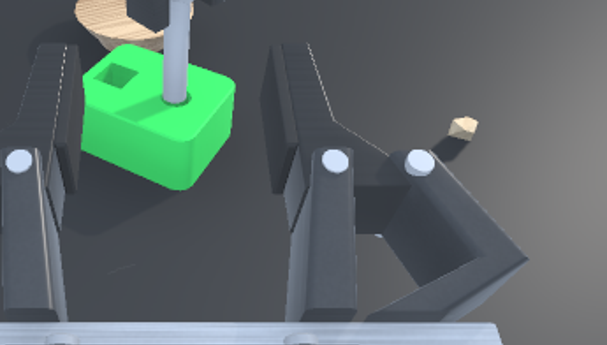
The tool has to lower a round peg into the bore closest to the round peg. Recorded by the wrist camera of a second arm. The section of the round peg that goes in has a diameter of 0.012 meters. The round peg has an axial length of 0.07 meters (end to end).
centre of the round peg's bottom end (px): [174, 97]
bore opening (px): [176, 97]
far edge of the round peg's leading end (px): [174, 91]
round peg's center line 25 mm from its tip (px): [175, 55]
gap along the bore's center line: 0 mm
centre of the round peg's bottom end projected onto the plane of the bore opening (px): [174, 97]
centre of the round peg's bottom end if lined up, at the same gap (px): [176, 97]

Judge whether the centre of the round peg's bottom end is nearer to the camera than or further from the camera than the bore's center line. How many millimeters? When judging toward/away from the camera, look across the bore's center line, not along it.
0 mm

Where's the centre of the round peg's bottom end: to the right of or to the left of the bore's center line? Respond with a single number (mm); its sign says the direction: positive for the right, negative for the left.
-1

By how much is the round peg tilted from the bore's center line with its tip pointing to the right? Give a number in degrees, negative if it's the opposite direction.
0
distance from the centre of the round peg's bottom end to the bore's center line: 1 mm
